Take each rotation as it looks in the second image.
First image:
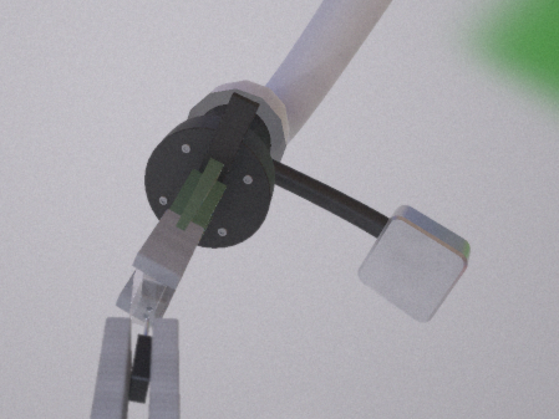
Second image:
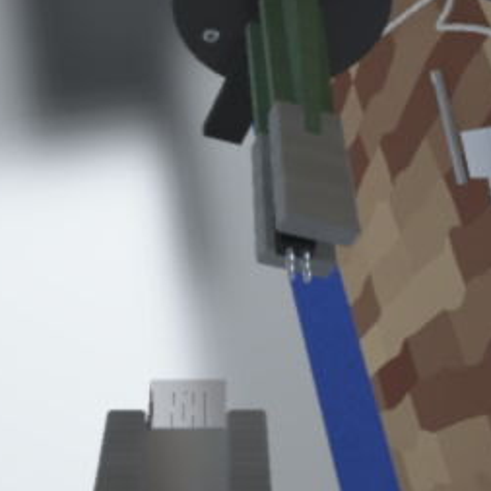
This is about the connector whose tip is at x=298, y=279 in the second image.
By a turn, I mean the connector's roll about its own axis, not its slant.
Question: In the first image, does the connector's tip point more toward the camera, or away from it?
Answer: Away
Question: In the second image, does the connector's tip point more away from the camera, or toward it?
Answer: Toward
